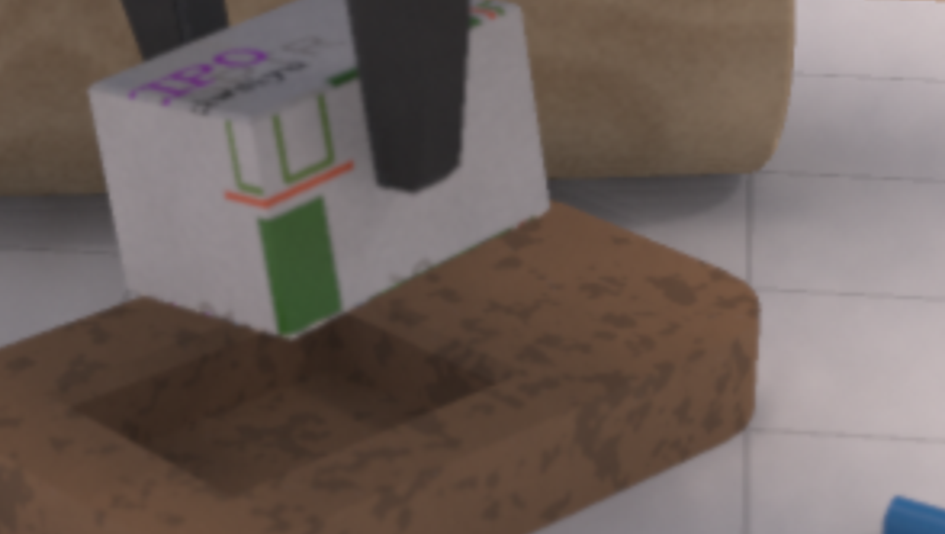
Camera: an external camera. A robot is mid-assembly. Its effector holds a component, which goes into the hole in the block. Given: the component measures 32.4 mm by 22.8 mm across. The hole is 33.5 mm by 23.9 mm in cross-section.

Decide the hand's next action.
Swing the component's top 9 degrees right and 3 degrees towards the camera, pivoting on its bottom. Shift the component 5.1 mm left. Then guide it straight in.
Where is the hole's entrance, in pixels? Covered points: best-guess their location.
(286, 382)
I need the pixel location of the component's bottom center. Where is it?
(340, 253)
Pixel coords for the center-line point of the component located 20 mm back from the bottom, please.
(305, 48)
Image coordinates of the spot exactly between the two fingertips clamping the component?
(310, 160)
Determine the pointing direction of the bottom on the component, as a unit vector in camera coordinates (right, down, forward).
[0.16, 0.92, 0.36]
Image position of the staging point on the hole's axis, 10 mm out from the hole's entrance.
(285, 285)
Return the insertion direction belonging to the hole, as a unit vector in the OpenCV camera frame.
[-0.01, 0.91, 0.41]
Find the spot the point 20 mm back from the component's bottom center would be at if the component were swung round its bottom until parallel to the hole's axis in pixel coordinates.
(341, 49)
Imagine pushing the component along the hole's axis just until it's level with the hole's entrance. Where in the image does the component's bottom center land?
(340, 382)
